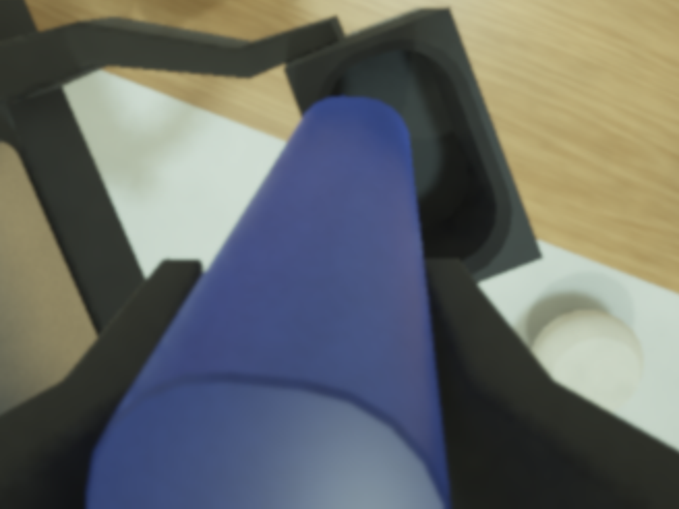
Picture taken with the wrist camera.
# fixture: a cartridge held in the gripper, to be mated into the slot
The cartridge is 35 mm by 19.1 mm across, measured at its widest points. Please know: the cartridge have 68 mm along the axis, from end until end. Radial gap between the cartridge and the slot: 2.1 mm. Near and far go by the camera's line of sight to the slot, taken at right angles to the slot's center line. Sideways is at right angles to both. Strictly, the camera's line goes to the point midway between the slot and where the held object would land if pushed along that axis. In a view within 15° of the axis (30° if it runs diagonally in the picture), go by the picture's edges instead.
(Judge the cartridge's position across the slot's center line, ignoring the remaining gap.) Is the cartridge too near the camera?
No

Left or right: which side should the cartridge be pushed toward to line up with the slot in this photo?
right

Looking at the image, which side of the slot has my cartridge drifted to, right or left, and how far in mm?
Left, 12.2 mm

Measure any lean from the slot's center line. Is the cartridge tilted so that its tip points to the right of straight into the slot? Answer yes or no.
yes

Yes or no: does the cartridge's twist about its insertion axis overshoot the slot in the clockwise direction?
Yes

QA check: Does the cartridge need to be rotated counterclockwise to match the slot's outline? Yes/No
Yes
